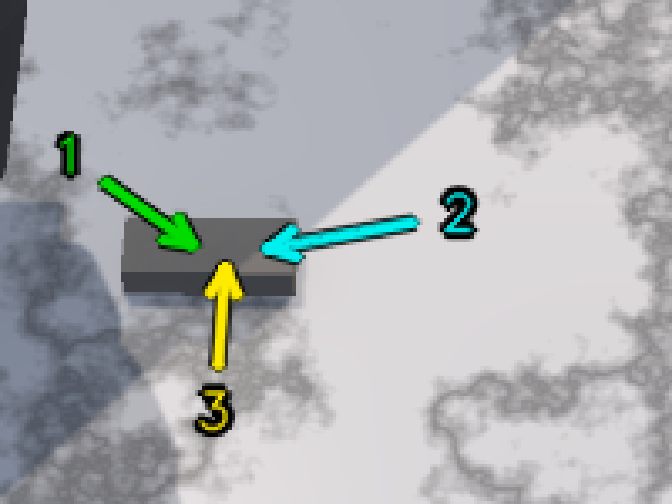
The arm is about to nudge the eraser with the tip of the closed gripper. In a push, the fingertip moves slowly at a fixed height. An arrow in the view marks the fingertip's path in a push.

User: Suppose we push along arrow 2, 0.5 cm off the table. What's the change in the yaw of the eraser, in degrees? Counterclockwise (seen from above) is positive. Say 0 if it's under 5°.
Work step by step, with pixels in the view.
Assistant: The push goes from (412, 222) to (268, 248).
In the view, it goes mostly left.
The center of mass is at (210, 256).
The push's line passes through the center of mass.
Pushing left, through the center of mass, slides it with almost no turn.
Answer: 0
